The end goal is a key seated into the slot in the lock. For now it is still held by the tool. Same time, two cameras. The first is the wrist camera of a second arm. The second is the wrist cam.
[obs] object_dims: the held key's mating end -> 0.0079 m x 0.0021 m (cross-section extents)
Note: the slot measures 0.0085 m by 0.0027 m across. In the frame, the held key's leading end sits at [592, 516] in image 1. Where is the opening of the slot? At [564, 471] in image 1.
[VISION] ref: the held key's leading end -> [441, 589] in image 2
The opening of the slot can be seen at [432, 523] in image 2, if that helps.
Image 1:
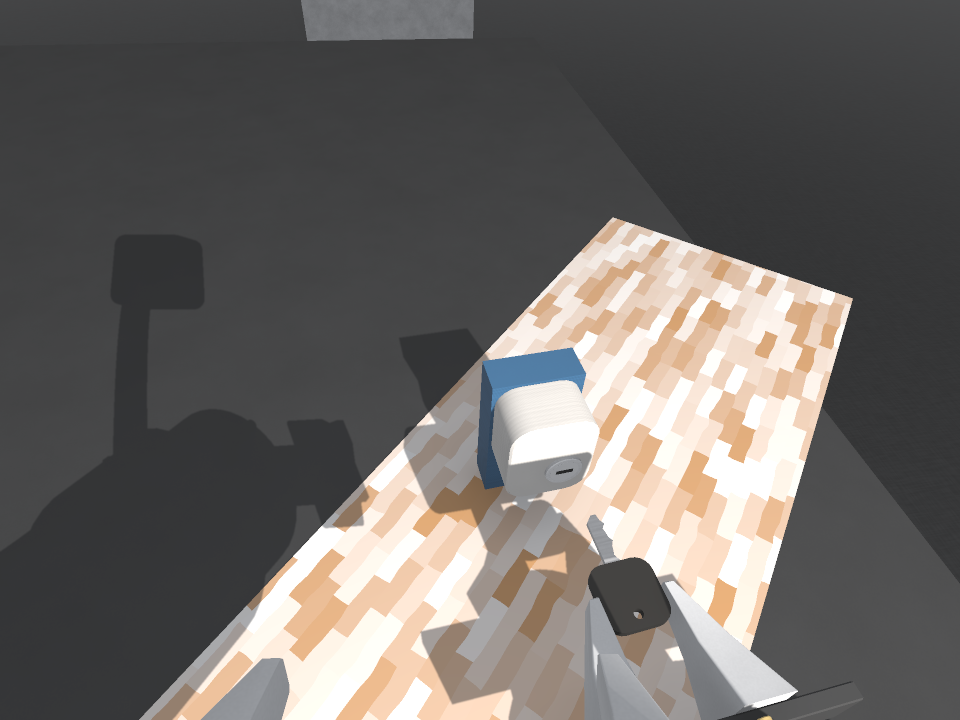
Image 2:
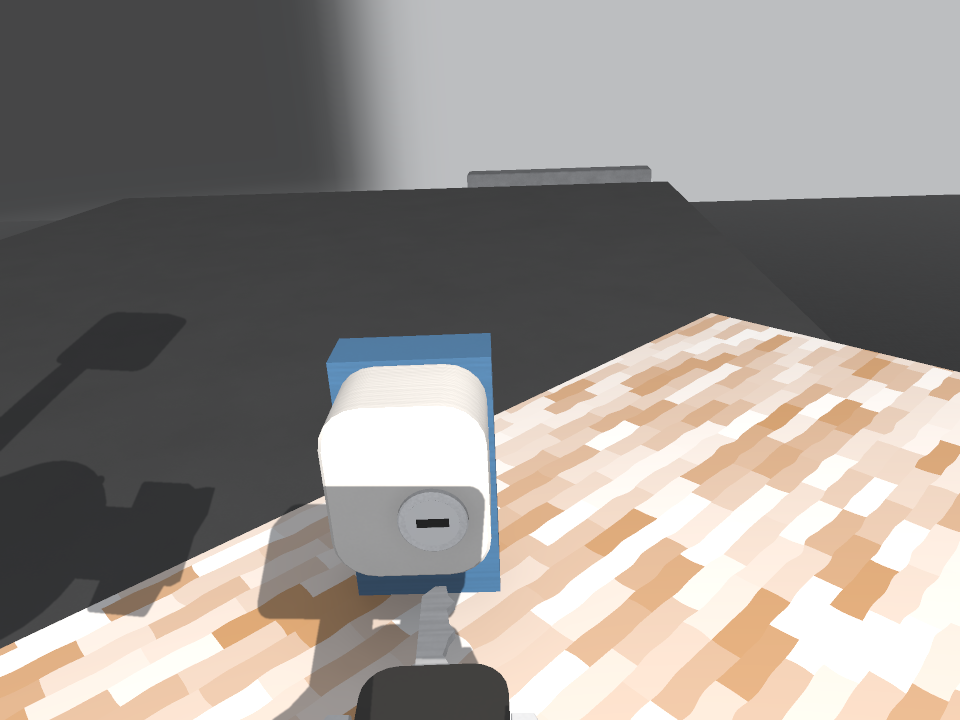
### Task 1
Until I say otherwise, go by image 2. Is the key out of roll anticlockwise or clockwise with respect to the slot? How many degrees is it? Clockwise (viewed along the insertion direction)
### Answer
0 degrees
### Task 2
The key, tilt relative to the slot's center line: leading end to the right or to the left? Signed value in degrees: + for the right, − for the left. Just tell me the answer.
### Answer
-1
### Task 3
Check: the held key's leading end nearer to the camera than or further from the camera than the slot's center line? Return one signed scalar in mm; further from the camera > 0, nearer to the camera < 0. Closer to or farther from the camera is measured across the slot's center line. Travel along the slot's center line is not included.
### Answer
-1.0
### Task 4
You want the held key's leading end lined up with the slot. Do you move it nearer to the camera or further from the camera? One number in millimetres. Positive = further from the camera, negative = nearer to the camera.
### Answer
1.0
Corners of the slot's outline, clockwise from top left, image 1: [556, 471], [573, 468], [572, 471], [555, 474]
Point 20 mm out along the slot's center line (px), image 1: [580, 508]
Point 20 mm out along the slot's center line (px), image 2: [426, 576]
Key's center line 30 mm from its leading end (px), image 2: [433, 702]
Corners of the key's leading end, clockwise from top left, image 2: [435, 586], [446, 585], [446, 593], [436, 593]
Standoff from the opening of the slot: 25.2 mm
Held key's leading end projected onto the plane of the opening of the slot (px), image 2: [446, 521]
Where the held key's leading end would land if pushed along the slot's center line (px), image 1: [572, 469]
